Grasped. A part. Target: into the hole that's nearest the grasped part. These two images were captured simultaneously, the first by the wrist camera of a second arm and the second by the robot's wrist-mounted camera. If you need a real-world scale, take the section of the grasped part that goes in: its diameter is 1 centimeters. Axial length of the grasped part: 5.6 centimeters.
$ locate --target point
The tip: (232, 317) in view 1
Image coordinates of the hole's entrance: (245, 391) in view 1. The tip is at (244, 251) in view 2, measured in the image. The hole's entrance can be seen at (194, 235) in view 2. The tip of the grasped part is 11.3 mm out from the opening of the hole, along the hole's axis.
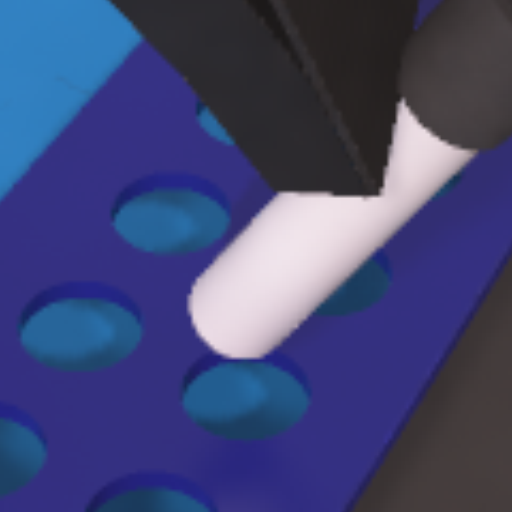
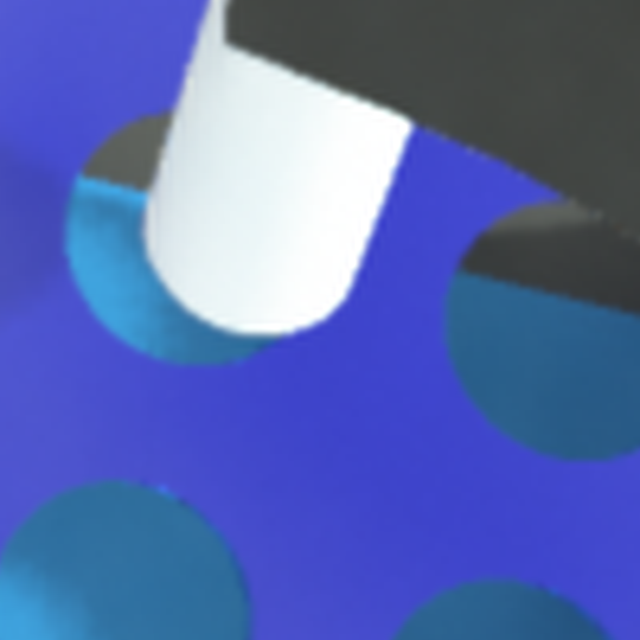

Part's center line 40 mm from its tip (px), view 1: (447, 98)
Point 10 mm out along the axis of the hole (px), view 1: (246, 323)
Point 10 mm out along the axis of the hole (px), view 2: (222, 225)
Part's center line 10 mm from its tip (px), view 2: (283, 138)
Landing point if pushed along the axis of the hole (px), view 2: (212, 261)
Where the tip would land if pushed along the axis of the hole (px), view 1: (231, 394)

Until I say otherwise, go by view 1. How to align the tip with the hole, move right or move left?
Right

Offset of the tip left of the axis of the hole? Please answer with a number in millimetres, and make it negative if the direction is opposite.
1.4

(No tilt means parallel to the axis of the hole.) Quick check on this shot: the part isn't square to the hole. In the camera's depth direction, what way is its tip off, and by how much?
Away from the camera, 12°

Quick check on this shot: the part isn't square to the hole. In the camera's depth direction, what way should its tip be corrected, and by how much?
Toward the camera, 12°

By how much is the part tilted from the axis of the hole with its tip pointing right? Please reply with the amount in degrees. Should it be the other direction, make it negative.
-27
